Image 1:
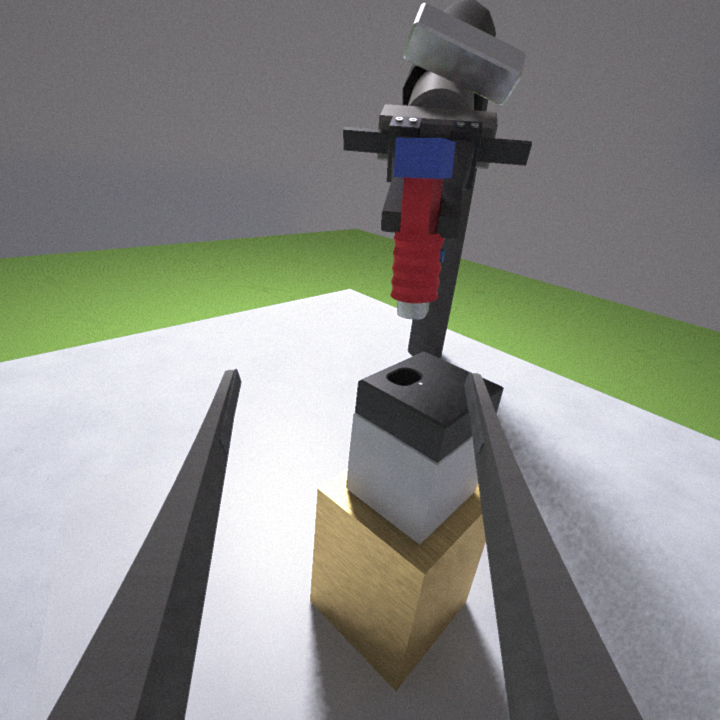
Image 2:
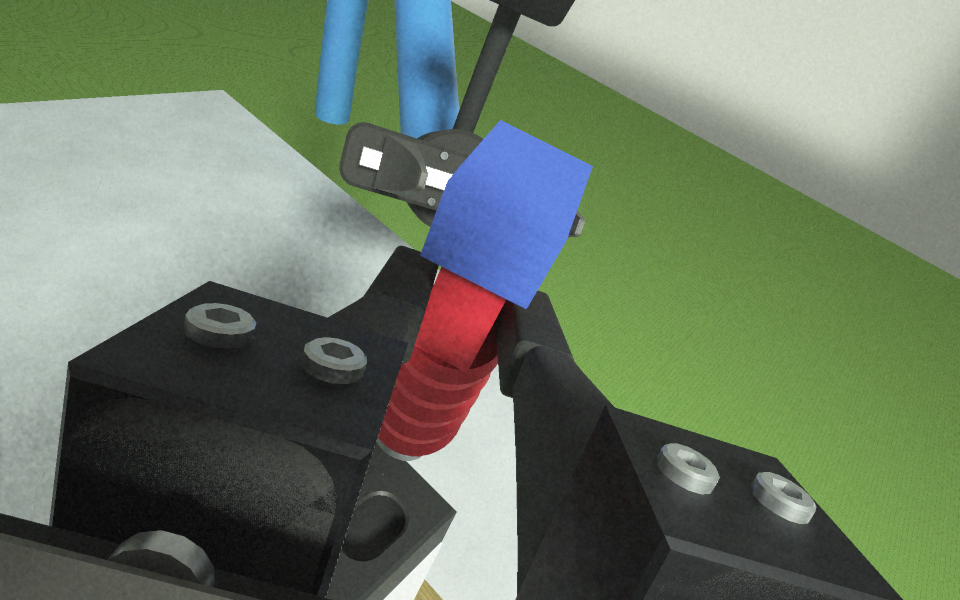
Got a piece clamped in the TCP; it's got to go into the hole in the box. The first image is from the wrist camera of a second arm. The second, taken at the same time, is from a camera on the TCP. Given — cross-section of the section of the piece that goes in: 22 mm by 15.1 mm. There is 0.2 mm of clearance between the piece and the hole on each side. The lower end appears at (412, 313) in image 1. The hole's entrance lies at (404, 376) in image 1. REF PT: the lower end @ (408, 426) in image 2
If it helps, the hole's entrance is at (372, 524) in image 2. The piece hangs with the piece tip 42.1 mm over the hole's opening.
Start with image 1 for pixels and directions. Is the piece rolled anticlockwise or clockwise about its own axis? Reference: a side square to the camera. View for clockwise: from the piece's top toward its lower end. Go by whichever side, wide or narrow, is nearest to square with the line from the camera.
Clockwise
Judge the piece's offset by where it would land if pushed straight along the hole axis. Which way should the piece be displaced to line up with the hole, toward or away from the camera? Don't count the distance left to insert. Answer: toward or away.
away
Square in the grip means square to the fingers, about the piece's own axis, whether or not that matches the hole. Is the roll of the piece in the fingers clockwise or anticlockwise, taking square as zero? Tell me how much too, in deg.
Clockwise, 10°
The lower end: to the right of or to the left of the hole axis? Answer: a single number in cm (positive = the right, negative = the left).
-0.12
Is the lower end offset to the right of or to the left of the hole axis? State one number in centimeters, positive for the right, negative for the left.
-0.12
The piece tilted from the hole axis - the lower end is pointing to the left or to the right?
Right
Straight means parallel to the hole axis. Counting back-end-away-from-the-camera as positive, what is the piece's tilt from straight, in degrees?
2 degrees
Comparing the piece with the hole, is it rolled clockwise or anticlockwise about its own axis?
Anticlockwise
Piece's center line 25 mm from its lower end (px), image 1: (416, 266)
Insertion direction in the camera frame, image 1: [-0.09, 0.89, 0.45]
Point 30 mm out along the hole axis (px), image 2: (389, 471)
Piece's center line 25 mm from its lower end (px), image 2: (435, 370)
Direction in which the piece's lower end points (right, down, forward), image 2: [-0.34, 0.70, 0.63]
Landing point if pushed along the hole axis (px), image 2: (382, 504)
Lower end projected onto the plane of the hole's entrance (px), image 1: (401, 381)
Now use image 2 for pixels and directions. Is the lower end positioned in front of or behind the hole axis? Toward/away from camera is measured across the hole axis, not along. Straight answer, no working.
Behind
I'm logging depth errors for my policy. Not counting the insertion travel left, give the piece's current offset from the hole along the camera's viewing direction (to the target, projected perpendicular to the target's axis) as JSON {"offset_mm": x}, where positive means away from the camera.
{"offset_mm": 7.0}
